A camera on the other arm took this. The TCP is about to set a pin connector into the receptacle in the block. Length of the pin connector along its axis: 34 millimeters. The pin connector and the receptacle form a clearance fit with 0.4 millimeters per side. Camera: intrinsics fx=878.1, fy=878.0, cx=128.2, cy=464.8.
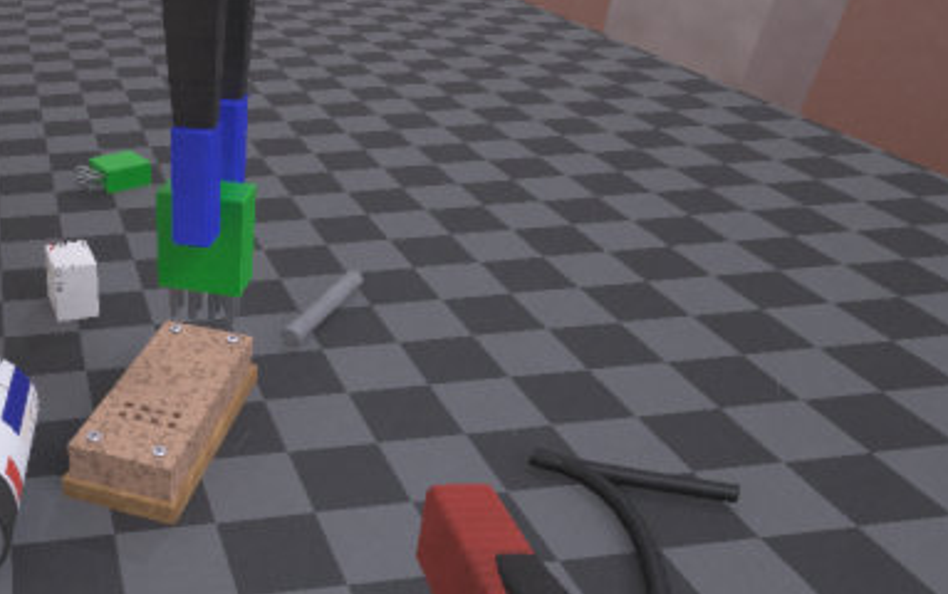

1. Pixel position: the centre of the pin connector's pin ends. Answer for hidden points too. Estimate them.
[204, 314]
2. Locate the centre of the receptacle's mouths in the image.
[149, 414]
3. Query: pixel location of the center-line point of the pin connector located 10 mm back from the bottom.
[205, 279]
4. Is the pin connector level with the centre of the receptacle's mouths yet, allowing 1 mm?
no
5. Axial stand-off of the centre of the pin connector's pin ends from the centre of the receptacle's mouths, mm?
36 mm
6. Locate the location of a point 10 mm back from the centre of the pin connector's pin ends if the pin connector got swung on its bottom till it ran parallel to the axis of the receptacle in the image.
[205, 279]
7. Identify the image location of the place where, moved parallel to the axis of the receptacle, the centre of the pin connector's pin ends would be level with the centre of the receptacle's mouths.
[201, 426]
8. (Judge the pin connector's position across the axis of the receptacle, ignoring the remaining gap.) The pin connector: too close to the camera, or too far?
Too close
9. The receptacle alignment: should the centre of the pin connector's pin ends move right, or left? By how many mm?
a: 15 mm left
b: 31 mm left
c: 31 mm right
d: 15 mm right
a
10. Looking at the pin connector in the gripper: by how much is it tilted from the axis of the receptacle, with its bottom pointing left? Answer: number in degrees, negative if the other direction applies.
-1
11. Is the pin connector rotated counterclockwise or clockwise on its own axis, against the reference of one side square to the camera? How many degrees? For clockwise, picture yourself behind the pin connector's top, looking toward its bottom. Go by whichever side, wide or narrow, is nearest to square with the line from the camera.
18° clockwise
